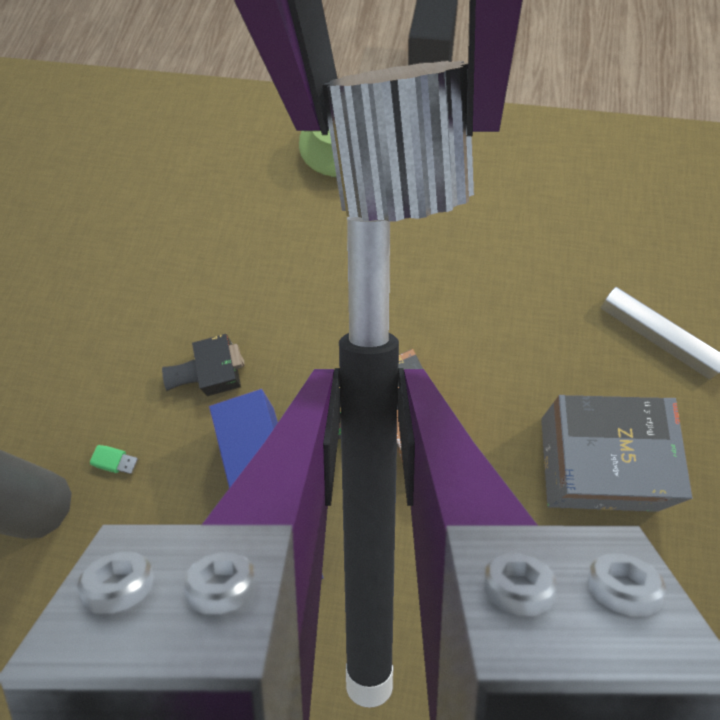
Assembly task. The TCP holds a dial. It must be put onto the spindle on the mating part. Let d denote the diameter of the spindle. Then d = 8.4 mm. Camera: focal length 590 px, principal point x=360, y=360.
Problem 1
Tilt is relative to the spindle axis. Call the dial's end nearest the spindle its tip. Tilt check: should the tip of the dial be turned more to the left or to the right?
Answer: left
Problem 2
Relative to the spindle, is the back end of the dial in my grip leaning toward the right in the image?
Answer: No
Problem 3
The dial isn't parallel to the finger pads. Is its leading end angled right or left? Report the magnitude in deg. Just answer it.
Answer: right, 6.0 degrees
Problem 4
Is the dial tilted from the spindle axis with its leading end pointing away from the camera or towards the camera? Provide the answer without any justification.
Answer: away
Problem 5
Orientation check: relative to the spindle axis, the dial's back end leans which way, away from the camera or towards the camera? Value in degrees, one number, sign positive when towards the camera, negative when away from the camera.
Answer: 6.3
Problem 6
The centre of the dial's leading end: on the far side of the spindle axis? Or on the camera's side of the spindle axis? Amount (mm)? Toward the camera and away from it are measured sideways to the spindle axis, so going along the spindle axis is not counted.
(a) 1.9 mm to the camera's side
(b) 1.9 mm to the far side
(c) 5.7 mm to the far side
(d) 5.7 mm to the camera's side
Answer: d
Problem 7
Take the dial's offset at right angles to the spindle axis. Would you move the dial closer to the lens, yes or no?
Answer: No
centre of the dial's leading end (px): x=406, y=199
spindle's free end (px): x=368, y=217
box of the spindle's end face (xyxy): [347, 213, 390, 222]
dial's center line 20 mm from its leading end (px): x=395, y=80
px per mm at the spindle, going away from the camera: 1.0
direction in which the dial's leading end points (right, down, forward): [0.14, 0.86, 0.50]
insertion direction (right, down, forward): [0.01, 0.91, 0.41]
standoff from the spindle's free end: 4.3 mm
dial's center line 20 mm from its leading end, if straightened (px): x=409, y=78
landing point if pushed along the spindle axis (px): x=406, y=223
